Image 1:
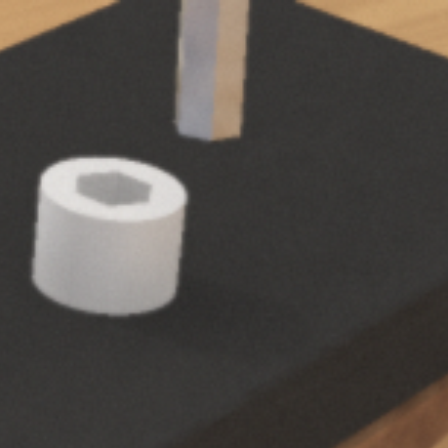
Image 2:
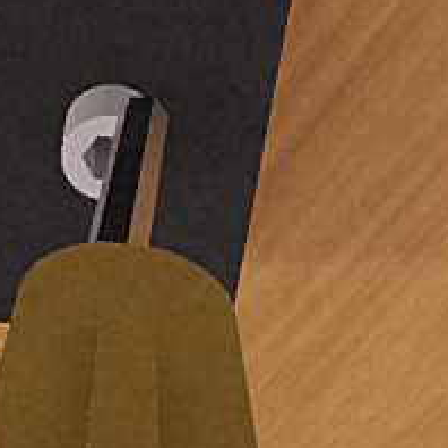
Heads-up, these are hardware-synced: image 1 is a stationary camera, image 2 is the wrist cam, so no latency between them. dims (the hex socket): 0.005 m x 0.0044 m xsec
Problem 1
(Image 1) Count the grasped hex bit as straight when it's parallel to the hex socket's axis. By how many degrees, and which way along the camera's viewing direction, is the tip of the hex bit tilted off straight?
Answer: 5° toward the camera
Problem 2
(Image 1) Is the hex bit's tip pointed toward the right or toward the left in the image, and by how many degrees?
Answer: Toward the right, 3°
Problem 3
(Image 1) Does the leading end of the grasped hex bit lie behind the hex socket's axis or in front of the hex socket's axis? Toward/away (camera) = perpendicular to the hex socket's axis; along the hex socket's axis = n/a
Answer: behind
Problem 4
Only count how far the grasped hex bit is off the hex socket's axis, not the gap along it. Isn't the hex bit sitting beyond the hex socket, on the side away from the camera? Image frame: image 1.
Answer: Yes
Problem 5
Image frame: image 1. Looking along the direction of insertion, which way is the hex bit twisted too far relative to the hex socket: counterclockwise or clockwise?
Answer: counterclockwise
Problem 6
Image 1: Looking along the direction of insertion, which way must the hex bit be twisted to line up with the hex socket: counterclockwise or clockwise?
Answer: clockwise
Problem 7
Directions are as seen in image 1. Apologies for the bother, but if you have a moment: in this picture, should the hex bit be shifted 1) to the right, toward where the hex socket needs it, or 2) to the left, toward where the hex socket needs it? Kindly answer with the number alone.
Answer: 2
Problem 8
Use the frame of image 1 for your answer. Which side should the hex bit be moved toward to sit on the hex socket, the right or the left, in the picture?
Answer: left
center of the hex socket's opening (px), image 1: [113, 188]
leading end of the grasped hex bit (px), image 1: [207, 132]
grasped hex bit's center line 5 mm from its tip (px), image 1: [211, 51]
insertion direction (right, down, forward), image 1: [-0.15, 0.83, 0.54]
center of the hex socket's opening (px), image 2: [109, 159]
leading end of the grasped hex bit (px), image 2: [143, 115]
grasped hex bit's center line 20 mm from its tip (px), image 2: [119, 235]
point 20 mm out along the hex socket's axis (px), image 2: [102, 293]
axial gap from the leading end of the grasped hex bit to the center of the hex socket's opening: 3 mm
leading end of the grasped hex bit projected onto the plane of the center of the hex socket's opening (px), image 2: [143, 101]
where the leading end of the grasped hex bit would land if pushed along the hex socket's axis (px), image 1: [202, 172]
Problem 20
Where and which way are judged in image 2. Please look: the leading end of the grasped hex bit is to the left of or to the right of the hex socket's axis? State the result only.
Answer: right
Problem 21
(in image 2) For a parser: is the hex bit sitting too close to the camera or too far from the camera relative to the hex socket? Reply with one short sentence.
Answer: It is too close to the camera.
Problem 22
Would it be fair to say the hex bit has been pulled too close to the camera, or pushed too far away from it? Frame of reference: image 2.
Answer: pulled
